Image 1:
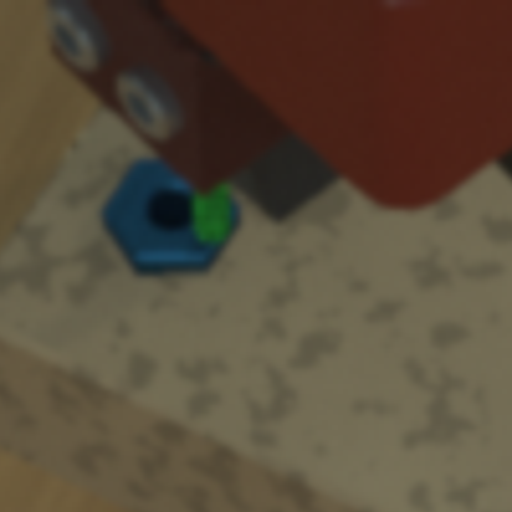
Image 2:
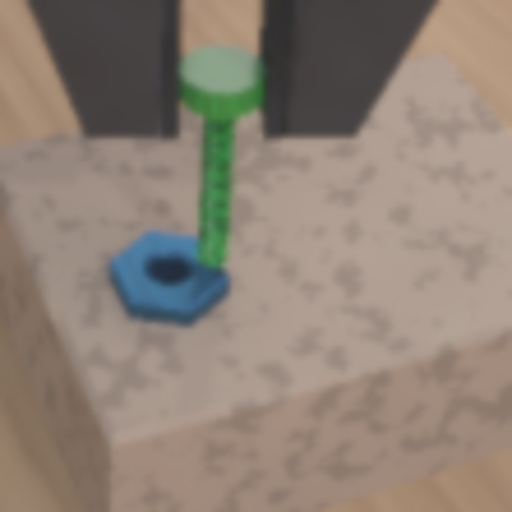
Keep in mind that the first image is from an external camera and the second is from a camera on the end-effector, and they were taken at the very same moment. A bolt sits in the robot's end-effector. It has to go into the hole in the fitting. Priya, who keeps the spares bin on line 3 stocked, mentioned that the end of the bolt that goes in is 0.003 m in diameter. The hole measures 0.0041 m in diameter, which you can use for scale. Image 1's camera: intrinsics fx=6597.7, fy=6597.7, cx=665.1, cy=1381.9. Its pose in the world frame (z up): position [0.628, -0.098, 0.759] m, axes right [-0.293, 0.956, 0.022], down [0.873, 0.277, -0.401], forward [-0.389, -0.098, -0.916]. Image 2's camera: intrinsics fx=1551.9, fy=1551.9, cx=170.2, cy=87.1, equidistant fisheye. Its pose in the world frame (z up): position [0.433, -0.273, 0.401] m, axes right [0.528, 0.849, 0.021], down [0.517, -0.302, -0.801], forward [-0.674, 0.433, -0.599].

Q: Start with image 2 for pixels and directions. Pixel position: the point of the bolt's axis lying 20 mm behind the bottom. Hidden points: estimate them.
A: (221, 80)
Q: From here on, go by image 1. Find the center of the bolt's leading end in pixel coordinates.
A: (212, 228)
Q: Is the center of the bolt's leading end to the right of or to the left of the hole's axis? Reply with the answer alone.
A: right
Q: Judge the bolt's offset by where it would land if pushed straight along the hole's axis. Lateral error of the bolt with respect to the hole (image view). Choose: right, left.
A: Right
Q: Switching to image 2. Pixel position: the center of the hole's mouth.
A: (169, 266)
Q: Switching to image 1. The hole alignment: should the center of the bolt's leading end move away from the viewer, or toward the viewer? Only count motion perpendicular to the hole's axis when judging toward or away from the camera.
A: away
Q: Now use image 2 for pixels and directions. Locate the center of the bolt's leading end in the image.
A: (212, 256)
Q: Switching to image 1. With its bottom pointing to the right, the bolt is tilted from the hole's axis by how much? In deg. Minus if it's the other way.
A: -1
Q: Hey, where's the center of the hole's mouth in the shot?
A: (170, 206)
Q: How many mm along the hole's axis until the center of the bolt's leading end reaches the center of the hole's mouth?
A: 0 mm
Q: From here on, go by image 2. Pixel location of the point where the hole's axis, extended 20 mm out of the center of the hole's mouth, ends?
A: (174, 91)
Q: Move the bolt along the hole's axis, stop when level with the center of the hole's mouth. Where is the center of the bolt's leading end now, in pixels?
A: (212, 258)
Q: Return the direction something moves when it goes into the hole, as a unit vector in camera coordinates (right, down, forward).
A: [-0.02, 0.80, 0.60]
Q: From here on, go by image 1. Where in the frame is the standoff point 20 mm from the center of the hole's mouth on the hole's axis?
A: (158, 63)
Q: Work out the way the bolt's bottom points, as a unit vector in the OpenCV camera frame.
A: [-0.03, 0.41, 0.91]
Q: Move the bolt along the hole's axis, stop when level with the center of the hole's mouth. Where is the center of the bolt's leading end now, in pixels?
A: (212, 229)
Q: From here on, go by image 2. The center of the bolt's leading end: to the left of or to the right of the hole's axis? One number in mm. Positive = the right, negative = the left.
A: +4
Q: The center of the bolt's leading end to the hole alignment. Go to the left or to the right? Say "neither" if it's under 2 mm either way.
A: left
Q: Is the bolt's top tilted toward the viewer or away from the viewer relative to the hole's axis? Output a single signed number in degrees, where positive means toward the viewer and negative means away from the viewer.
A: -1
